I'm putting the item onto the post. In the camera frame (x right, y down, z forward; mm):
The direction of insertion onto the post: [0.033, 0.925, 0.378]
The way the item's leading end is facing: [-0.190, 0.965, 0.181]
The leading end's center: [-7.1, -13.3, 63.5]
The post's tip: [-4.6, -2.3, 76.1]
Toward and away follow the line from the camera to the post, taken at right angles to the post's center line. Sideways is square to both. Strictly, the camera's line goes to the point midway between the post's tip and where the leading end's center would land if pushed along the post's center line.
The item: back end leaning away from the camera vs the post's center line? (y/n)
yes

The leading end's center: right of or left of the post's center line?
left

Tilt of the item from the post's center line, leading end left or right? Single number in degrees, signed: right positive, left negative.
-14

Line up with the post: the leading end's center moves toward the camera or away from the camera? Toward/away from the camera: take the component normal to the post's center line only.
away
